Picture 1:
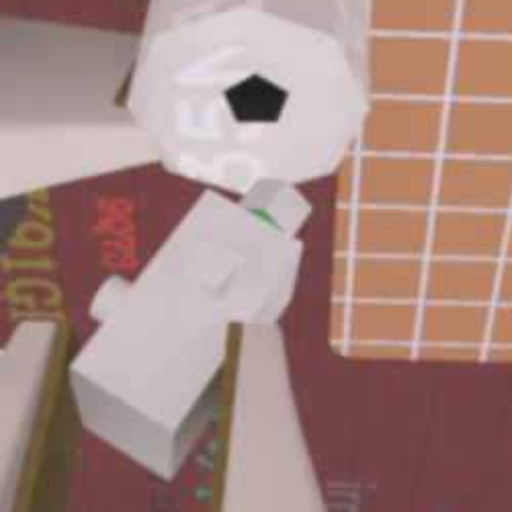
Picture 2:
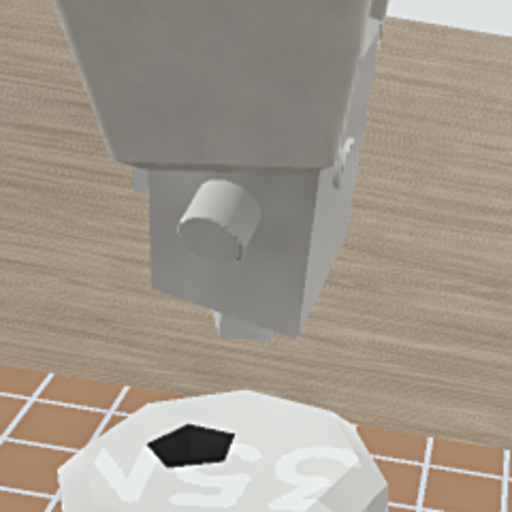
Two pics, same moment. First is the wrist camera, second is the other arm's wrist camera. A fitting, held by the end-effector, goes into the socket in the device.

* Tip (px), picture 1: (284, 197)
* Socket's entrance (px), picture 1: (256, 100)
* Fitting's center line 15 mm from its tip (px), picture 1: (203, 310)
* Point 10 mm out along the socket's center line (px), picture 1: (250, 162)
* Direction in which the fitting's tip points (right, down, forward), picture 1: [0.48, -0.62, 0.62]
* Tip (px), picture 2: (247, 312)
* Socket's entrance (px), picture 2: (192, 445)
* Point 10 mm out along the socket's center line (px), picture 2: (184, 332)
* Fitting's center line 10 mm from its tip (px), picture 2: (253, 232)
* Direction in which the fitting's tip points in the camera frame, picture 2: [-0.15, 0.58, 0.80]
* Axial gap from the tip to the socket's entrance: 10.4 mm
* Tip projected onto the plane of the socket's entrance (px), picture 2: (253, 427)
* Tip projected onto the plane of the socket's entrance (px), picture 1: (288, 132)
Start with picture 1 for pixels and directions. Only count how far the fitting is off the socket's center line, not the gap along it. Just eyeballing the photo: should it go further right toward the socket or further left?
It should go further left.
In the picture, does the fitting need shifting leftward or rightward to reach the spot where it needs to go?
It needs shifting leftward.
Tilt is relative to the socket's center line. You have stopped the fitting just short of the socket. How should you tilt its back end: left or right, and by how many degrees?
Right, 28°
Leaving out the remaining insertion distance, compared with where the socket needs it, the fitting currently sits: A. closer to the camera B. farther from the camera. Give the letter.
B
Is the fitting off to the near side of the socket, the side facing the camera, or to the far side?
far
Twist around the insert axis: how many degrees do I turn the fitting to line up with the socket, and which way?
11°, counterclockwise
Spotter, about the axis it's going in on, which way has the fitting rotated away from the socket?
Clockwise
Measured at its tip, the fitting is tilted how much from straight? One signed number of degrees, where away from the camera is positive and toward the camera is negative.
-14°
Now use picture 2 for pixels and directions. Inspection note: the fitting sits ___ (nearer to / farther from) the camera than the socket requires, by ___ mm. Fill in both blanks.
Farther from, 2.3 mm
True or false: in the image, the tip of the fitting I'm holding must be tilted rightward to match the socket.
True
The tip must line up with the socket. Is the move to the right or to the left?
Left
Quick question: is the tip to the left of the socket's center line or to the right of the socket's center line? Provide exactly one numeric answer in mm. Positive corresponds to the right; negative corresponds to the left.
5.0
